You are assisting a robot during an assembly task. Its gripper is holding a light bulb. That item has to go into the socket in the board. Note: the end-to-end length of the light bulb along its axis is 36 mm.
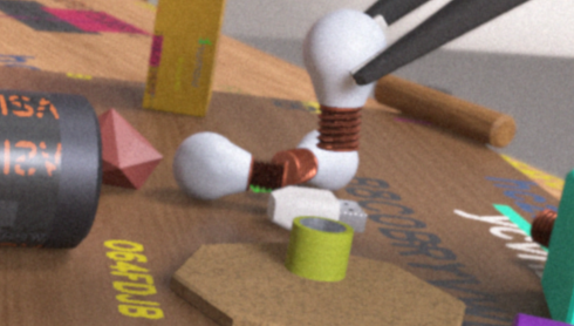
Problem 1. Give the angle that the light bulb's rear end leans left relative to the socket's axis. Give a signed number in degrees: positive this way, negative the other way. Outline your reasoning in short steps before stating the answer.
Lower end at (337, 148)
30 mm back along its center line: (345, 34)
If it were straight, that would be at (358, 36)
The difference has a component of 12.8 px left
At about 3.91 px/mm, that's 12.8 / 3.91 = 3.3 mm
Its rear end leans asin(3.3 / 30) = 6° that way, so its lower end points right
Final answer: 6
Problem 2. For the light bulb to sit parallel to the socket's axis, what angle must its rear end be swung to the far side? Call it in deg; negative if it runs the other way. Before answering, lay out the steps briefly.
Lower end at (337, 148)
30 mm back along its center line: (345, 34)
If it were straight, that would be at (358, 36)
The difference has a component of 0.2 px to the far side
At about 0.53 px/mm, that's 0.2 / 0.53 = 0.4 mm
Its rear end leans asin(0.4 / 30) = 1° that way, so its lower end points to the near side
Final answer: -1
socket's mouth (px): (323, 225)
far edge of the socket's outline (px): (324, 219)
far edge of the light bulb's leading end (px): (338, 144)
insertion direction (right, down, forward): [-0.13, 0.95, 0.29]
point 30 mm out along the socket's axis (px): (343, 116)
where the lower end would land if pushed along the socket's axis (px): (323, 225)
